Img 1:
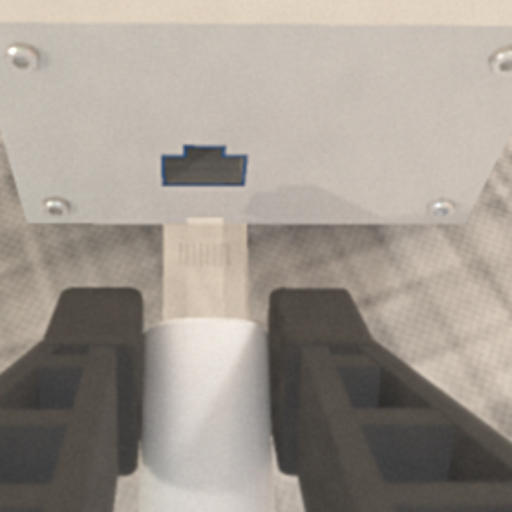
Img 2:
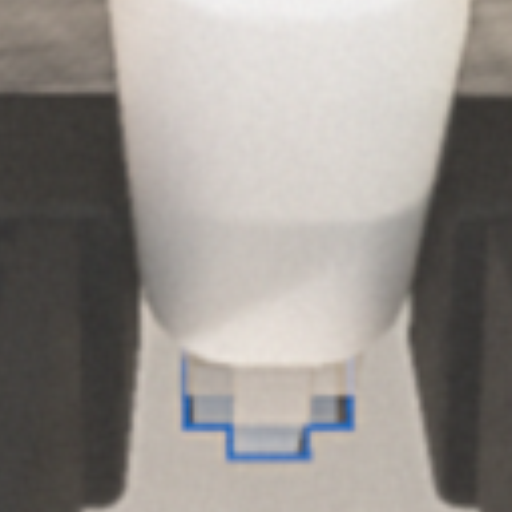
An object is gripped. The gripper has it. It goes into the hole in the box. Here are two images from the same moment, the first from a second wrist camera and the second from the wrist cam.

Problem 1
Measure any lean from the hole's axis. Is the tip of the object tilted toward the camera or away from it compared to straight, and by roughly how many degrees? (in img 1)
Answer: Toward the camera, 9.5°
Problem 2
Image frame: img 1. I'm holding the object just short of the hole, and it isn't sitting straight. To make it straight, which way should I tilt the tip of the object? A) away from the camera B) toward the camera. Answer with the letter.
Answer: A
